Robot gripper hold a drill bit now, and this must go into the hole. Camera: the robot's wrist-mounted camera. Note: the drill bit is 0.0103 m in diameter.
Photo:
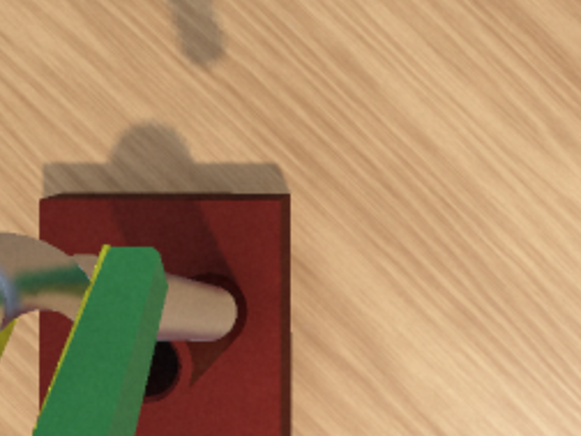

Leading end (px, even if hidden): [210, 313]
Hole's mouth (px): [145, 366]
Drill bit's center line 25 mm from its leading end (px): [175, 308]
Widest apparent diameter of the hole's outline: 63 px
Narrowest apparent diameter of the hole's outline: 62 px
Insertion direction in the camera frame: [0.04, 0.01, 1.00]
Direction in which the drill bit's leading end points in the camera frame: [0.00, 0.29, 0.96]
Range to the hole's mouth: 22.2 cm
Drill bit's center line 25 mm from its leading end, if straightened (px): [167, 351]
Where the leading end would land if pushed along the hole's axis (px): [233, 293]

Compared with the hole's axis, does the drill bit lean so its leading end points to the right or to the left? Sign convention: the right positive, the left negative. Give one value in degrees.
-2.1

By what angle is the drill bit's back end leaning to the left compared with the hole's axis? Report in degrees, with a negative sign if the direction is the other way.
-2.1

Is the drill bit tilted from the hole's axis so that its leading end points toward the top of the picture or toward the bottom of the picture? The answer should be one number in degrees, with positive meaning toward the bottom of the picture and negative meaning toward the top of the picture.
16.3

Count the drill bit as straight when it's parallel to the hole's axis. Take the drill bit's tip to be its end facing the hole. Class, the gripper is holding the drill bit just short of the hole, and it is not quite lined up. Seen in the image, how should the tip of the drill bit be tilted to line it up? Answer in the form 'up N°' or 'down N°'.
up 16.3°

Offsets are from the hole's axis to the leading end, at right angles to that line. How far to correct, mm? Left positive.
18.6 mm

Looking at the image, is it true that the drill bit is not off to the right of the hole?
No

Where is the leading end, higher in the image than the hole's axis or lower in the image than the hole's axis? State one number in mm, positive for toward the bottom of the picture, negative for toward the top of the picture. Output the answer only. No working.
-15.4

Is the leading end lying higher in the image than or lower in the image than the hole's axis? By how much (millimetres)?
Higher, 15.4 mm
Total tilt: 16.4°
